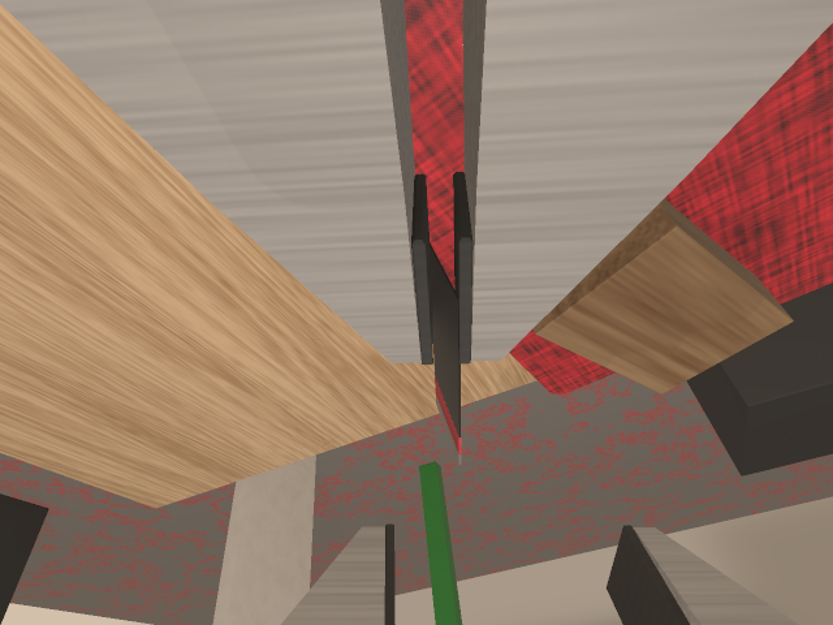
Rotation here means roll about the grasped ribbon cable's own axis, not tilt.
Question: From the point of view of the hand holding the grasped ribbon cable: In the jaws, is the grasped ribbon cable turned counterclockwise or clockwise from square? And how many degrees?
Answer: counterclockwise, 16.3°
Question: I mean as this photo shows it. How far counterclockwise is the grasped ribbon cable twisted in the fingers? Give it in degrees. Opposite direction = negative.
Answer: 16.3
